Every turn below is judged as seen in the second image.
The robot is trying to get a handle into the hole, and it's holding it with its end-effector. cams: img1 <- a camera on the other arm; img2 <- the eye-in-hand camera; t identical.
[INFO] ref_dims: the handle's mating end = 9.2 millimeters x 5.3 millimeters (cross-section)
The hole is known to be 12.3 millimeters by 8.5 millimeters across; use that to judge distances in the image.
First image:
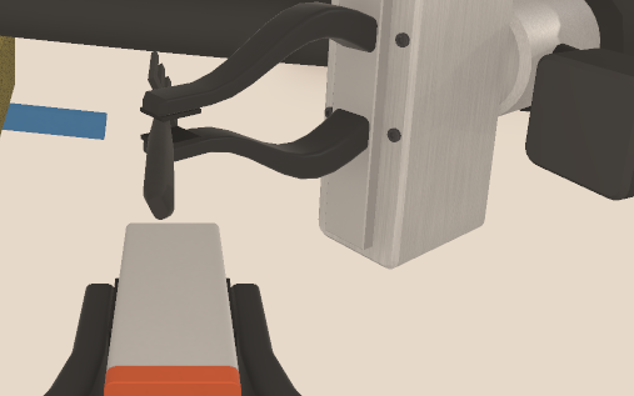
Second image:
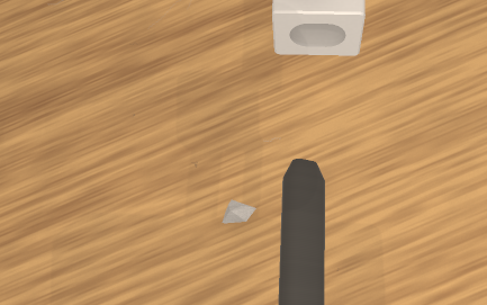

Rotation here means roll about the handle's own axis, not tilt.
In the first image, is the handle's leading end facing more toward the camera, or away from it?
Toward
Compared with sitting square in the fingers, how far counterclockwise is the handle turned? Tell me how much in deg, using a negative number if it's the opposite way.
-24.7
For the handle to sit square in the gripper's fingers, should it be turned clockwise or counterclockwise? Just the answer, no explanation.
Counterclockwise
